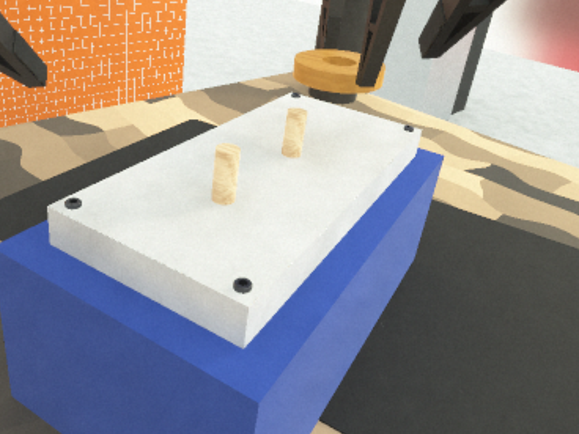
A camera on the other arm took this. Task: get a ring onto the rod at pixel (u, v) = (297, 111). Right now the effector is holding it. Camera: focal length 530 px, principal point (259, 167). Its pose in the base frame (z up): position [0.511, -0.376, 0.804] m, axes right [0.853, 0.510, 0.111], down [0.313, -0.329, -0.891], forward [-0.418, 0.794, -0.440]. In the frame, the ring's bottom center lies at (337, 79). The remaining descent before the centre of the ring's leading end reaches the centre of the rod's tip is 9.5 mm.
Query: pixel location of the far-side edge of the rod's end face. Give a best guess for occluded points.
(298, 107)

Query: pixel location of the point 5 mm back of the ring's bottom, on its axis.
(338, 67)

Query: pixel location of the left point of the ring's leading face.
(292, 74)

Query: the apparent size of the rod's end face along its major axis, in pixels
21 px

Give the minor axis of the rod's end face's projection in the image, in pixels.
7 px

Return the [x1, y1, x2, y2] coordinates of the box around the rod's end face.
[287, 107, 307, 114]

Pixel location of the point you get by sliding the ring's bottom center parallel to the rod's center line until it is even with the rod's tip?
(333, 100)

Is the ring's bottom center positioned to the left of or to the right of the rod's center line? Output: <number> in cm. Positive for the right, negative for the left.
1.40

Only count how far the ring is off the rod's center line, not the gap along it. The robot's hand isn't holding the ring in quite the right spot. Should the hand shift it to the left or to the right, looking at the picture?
It should shift it to the left.

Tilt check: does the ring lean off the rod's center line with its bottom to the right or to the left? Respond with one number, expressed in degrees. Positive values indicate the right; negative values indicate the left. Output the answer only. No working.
2

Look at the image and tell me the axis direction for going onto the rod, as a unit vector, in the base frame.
[0.00, 0.00, -1.00]

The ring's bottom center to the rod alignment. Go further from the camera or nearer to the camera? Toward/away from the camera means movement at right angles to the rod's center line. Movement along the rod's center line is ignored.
Nearer

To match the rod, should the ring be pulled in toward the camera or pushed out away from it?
Pulled in

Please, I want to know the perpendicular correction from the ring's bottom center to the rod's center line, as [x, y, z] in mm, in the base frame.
[-4.8, -25.1, 0.0]

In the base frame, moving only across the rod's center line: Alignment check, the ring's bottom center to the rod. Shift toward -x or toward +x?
-x
